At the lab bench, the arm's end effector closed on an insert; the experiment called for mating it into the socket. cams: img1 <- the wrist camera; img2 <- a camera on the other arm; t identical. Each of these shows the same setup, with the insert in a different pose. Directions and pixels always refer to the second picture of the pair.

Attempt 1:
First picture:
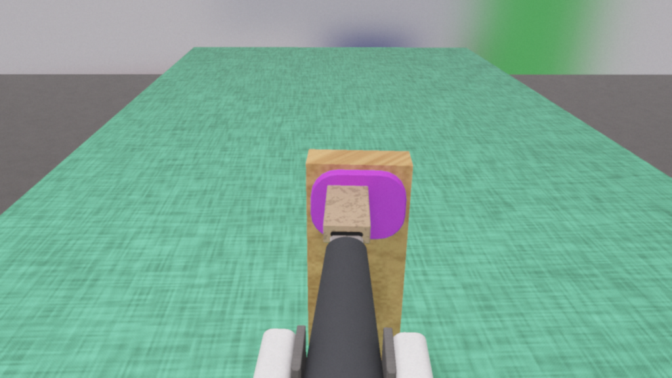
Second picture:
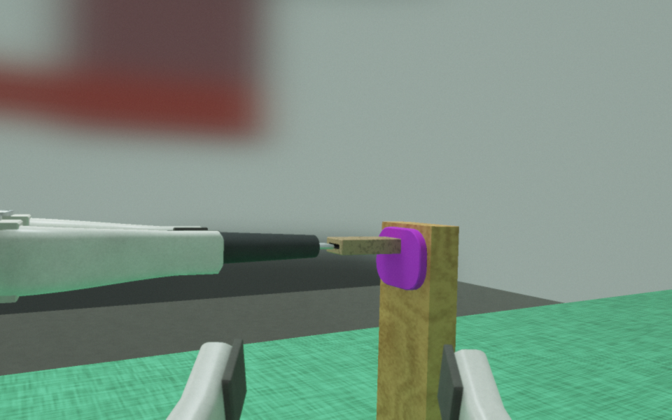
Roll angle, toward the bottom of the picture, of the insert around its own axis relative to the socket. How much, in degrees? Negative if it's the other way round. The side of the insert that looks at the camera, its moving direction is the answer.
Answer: 0
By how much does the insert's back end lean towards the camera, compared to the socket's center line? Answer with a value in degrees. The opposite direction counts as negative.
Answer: 0
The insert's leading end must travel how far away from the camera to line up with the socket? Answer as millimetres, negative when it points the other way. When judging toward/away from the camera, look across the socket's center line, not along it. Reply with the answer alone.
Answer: 0.0
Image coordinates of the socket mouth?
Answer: (334, 245)
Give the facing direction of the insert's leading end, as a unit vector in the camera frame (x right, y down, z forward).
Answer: [0.89, 0.02, 0.46]

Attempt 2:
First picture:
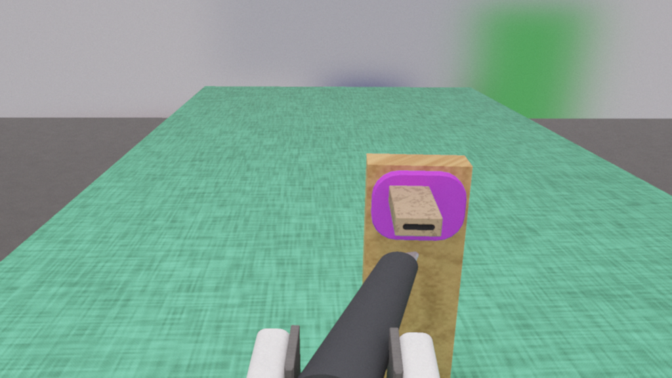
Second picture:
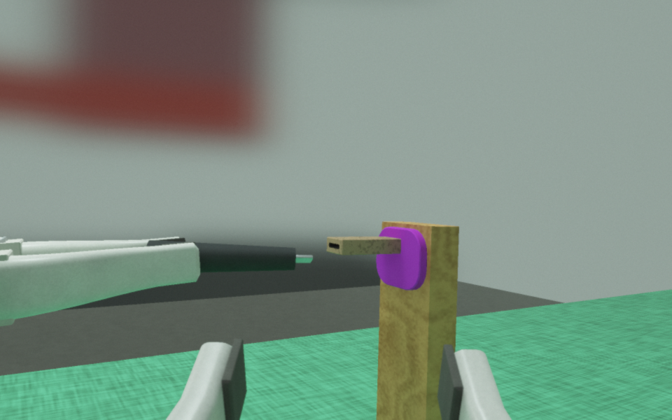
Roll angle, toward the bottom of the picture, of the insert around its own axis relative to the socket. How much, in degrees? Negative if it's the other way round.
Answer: -17
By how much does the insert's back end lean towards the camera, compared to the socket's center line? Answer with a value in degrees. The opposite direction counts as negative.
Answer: -17
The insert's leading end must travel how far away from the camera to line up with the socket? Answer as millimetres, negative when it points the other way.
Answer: -6.6
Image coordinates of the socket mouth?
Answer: (334, 245)
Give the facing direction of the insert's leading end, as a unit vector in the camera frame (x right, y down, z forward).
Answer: [0.99, 0.03, 0.17]

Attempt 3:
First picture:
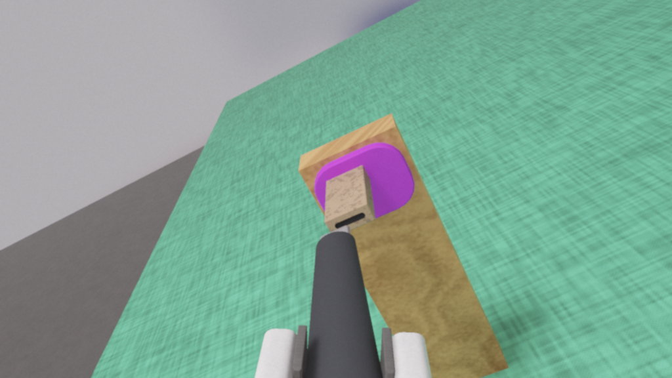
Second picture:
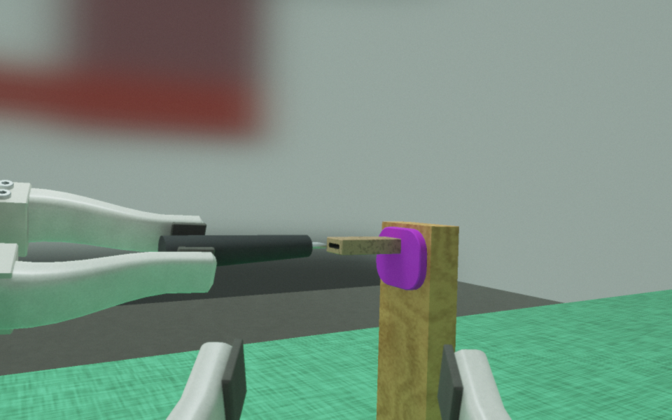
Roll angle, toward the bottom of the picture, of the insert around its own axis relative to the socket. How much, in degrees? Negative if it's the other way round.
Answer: 0
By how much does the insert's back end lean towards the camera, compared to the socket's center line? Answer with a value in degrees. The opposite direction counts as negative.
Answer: +1
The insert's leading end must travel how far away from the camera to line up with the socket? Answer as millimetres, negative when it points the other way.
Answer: -5.7
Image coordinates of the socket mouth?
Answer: (334, 245)
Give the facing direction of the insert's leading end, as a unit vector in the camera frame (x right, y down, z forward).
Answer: [0.88, -0.01, 0.47]
